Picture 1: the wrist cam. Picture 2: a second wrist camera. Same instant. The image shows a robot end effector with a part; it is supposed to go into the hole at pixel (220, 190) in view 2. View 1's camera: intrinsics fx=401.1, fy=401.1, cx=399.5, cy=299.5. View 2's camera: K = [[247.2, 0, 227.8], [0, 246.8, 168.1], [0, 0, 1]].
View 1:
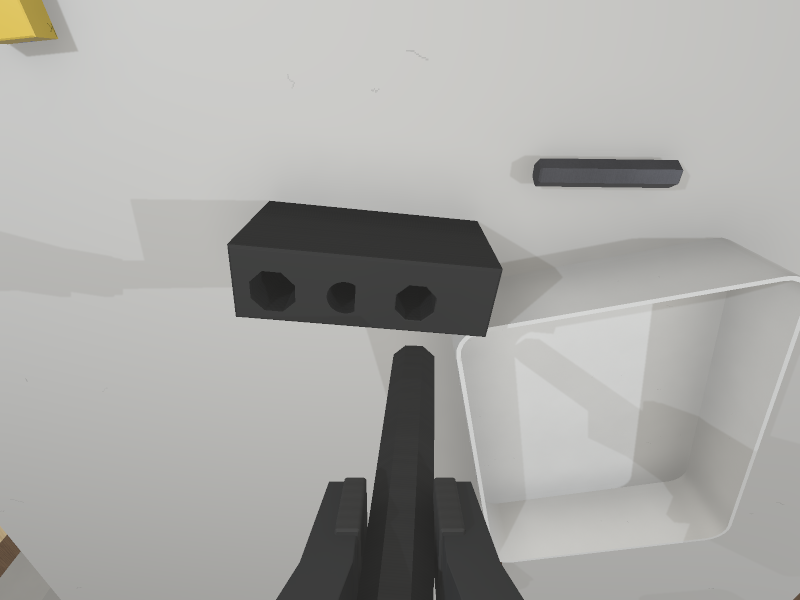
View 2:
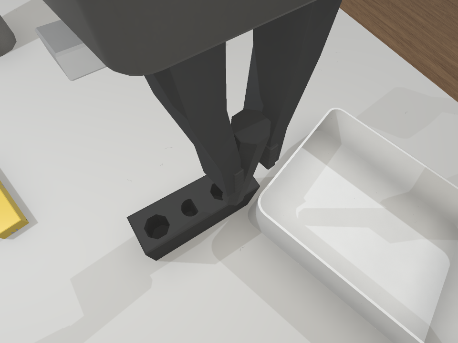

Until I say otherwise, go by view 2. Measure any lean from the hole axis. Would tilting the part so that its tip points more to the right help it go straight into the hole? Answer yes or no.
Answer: no
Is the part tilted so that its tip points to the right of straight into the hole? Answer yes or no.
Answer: yes
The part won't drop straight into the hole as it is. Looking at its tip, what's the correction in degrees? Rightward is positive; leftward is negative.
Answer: -3°
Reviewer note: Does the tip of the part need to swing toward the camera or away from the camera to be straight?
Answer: The tip needs to swing 4° toward the camera.
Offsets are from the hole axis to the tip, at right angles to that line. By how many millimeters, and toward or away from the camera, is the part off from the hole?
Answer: 8.7 mm toward the camera.
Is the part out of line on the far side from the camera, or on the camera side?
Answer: On the camera side, 8.7 mm.
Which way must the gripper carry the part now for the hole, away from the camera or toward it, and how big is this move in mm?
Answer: Away from the camera, 8.7 mm.
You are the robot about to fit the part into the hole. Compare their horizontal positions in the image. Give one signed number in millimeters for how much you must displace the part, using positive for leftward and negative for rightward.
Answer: +11.5 mm
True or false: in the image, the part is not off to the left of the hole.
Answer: True
